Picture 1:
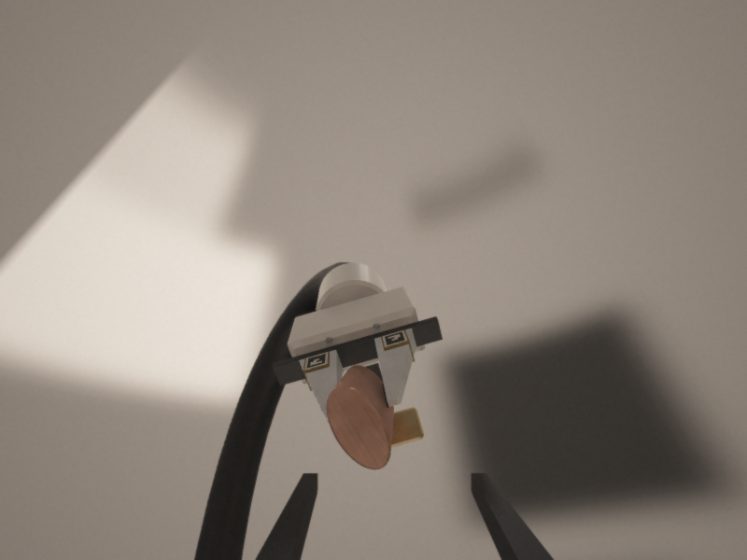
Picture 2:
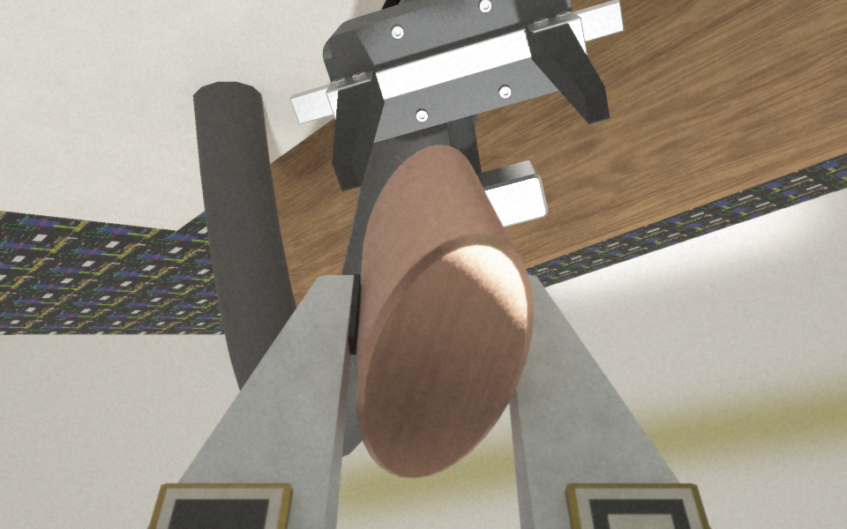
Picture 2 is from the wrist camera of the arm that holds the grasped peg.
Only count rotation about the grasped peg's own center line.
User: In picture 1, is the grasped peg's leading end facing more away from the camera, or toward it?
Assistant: Toward
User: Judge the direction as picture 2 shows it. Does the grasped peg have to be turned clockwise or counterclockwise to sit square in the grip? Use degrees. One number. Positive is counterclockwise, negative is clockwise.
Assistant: +17
